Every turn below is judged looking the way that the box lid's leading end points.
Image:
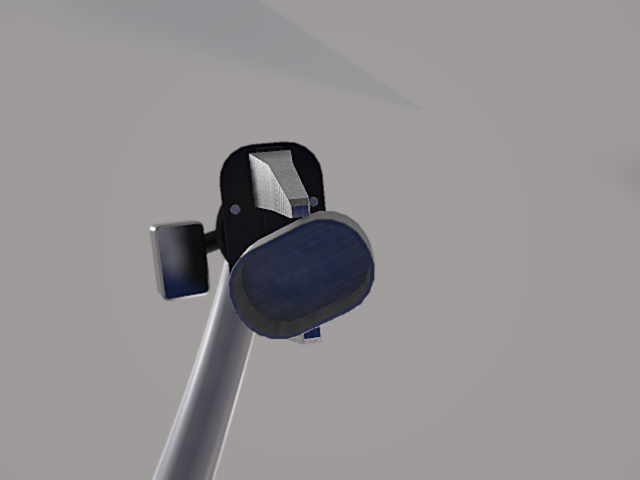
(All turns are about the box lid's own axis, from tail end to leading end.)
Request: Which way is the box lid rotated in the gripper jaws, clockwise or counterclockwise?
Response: Clockwise
